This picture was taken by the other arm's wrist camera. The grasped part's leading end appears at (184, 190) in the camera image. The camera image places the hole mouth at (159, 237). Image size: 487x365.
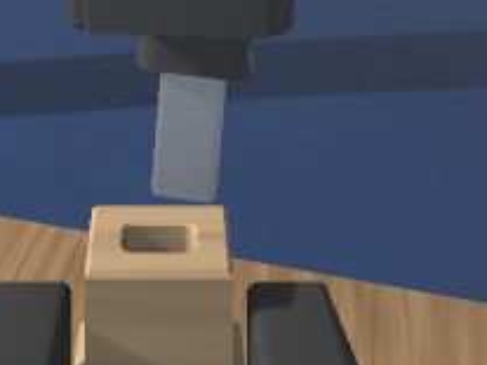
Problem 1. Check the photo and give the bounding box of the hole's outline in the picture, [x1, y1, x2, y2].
[123, 223, 195, 251]
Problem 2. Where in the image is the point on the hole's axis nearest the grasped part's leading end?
(159, 190)
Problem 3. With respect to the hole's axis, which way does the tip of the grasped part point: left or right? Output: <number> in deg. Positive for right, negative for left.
-5
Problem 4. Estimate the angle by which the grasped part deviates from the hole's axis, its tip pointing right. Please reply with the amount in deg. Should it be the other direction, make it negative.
-5
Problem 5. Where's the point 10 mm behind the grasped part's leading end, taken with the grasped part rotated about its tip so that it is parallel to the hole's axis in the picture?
(184, 81)
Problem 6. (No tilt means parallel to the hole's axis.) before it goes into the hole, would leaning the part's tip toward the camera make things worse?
yes
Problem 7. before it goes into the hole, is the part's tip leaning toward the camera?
yes
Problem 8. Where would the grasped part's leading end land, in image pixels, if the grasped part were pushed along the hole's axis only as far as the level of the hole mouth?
(183, 236)
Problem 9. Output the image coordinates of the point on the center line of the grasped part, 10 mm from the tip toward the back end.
(193, 77)
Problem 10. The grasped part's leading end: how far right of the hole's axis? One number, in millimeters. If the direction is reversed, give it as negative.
2
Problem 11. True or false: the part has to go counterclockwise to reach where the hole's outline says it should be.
True.
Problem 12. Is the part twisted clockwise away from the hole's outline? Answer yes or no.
Yes
